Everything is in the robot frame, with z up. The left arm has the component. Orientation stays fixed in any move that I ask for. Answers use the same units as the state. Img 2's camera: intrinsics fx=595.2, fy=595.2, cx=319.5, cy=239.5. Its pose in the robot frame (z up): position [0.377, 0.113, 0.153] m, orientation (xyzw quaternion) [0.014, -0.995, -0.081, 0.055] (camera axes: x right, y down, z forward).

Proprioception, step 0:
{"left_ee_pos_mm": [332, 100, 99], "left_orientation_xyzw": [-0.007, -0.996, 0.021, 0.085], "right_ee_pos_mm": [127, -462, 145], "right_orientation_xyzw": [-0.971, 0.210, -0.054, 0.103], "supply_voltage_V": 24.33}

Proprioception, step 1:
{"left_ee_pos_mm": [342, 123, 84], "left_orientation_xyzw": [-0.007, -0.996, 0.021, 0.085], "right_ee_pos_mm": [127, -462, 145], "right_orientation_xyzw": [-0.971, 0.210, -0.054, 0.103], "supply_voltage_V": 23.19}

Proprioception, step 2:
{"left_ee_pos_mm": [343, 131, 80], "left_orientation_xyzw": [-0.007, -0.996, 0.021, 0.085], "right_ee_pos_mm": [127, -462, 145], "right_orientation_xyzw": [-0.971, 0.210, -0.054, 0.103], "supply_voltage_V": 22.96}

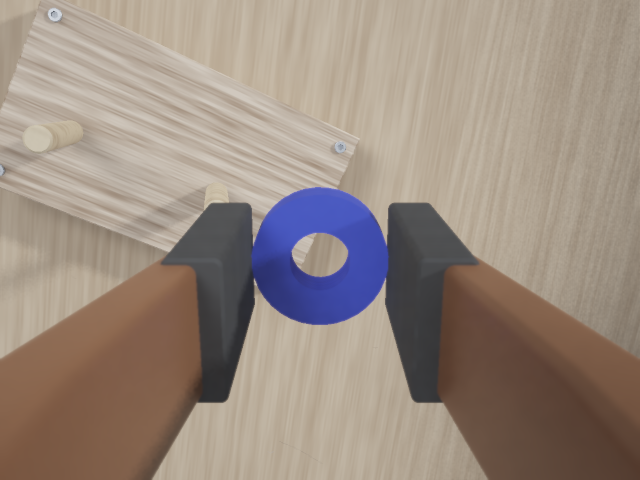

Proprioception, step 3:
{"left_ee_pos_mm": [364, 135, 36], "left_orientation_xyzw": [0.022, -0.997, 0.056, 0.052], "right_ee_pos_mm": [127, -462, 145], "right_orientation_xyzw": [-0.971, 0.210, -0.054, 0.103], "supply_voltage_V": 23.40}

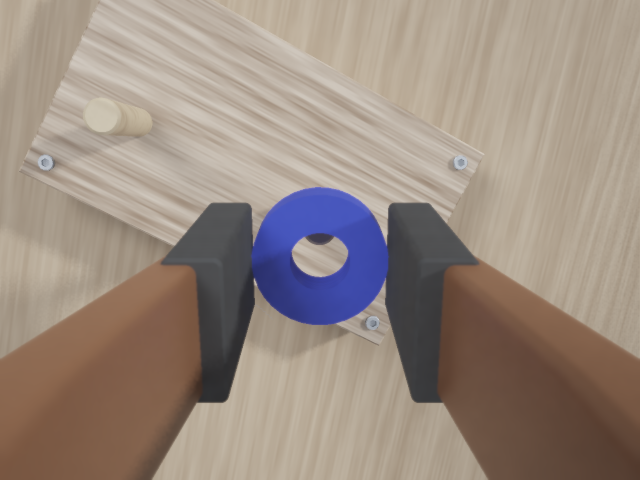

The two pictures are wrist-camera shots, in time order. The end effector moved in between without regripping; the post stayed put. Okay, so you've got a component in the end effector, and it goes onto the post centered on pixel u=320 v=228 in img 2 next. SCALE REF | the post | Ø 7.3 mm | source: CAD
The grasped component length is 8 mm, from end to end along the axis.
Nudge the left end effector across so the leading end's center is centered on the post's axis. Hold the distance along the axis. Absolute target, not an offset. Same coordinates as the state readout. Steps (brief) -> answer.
Now at [364, 135, 36]
Move by [0, -4, 0]
x: 364 + 0 = 364
y: 135 - 4 = 131
z: 36 + 0 = 36
Answer: [364, 131, 36]
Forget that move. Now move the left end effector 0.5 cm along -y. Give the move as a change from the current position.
[0, -5, 0]
